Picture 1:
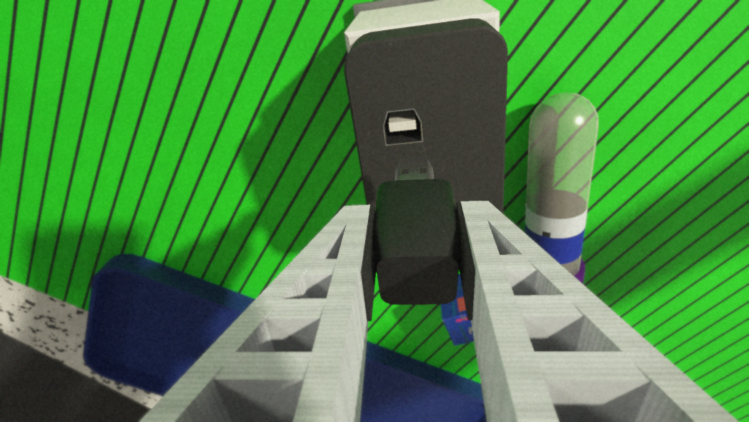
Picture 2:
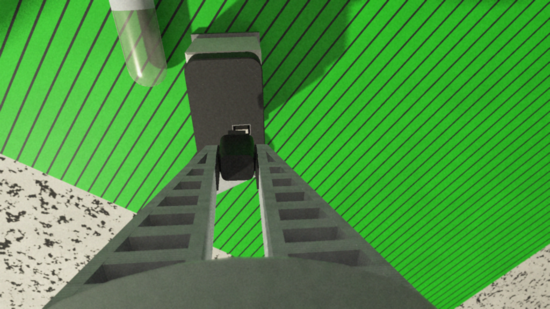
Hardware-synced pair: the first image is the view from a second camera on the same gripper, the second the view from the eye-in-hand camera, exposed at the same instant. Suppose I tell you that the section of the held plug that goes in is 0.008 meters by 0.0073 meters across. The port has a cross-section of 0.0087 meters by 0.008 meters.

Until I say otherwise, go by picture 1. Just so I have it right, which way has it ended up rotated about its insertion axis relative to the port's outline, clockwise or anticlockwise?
Clockwise
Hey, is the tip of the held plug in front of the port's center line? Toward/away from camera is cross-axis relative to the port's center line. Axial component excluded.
no
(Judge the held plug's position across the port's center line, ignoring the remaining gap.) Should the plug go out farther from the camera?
No
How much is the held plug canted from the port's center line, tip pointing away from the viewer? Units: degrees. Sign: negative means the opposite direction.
-5
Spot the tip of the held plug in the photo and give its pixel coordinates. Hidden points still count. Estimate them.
(414, 171)
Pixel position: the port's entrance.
(402, 127)
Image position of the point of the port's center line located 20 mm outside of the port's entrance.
(401, 163)
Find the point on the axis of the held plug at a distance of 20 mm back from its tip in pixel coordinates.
(416, 231)
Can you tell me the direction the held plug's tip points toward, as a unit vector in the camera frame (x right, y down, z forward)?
[0.06, -0.61, 0.79]
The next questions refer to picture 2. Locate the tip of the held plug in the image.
(237, 137)
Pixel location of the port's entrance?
(241, 132)
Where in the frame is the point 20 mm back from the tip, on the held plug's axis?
(237, 155)
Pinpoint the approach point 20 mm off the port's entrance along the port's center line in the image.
(242, 150)
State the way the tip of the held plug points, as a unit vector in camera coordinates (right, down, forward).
[-0.12, -0.41, 0.90]
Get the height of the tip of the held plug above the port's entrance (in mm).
15.1
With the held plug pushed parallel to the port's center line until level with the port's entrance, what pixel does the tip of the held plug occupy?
(236, 124)
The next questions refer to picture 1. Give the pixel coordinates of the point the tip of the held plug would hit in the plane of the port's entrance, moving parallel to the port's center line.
(413, 144)
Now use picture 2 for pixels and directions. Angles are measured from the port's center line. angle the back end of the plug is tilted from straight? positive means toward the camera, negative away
+5°
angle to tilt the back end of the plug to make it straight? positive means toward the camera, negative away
-5°
